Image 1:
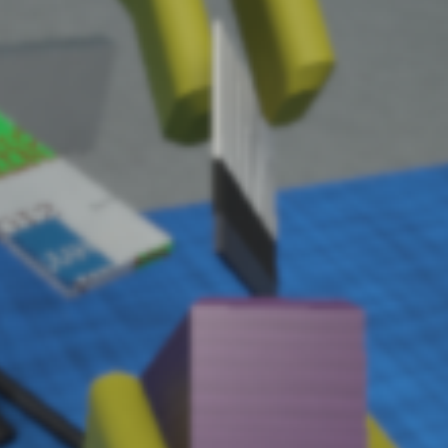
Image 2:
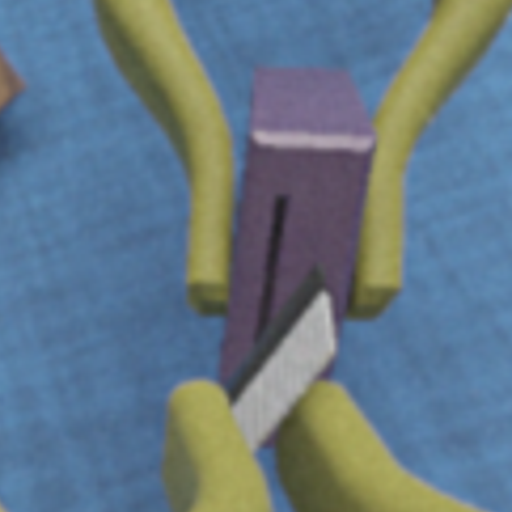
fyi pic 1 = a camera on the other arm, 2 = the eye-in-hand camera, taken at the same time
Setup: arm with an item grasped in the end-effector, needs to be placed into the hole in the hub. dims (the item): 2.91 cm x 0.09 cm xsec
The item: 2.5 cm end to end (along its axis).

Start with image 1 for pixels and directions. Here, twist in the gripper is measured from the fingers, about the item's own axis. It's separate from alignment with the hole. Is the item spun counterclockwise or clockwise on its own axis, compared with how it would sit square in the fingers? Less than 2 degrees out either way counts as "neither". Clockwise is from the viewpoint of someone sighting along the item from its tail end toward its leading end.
Clockwise
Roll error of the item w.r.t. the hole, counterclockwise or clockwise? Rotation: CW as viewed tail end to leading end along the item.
Clockwise
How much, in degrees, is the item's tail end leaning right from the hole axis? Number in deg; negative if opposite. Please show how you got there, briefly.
Leading end at (249, 289)
20 mm back along its center line: (248, 124)
If it were straight, that would be at (248, 124)
The difference has a component of 0.0 px left
At about 8.97 px/mm, that's 0.0 / 8.97 = 0.0 mm
Its tail end leans asin(0.0 / 20) = 0° that way
So: 0
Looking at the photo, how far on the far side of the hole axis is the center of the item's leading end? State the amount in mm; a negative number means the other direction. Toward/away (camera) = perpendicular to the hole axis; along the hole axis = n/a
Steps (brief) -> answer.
Image 1: leading end at (249, 289), hole at (243, 350)
Image 2: leading end at (248, 357), hole at (265, 309)
Let g be the gap along the axis, d the offset away from image 1's camera, and s the offset to the right in image 1
s ≈ 0.7 mm
In image 1 it looks 7.0 mm out along the axis: 0.98 g - 0.21 d = 7.0
In image 2 it looks 5.9 mm out along the axis: 0.37 g + 0.86 d - 0.34 s = 5.9
Solving: g = 7.9 mm, d = 3.7 mm
So: +3.7
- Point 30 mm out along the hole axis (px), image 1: (241, 93)
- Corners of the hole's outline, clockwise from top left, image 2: (276, 196), (288, 197), (256, 410), (245, 408)
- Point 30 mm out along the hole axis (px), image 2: (265, 418)
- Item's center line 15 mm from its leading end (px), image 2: (246, 413)
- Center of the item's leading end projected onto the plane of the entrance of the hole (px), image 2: (249, 332)
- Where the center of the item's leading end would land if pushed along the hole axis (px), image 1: (250, 357)
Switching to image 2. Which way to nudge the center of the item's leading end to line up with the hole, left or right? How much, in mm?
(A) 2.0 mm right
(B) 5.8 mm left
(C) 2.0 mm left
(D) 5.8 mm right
A
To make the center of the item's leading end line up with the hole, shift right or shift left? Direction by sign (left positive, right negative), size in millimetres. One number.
-2.0
